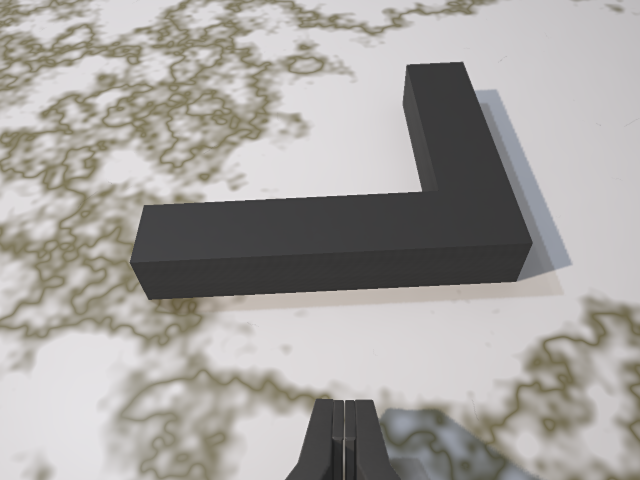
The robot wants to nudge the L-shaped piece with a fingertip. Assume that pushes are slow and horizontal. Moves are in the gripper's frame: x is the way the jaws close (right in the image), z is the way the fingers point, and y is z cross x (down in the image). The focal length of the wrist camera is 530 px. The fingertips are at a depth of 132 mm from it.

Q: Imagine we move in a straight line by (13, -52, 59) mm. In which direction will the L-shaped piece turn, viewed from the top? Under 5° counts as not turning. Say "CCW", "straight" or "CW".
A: straight

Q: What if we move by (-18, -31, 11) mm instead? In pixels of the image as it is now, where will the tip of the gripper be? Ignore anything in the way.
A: (276, 299)

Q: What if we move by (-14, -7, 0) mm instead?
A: (287, 403)
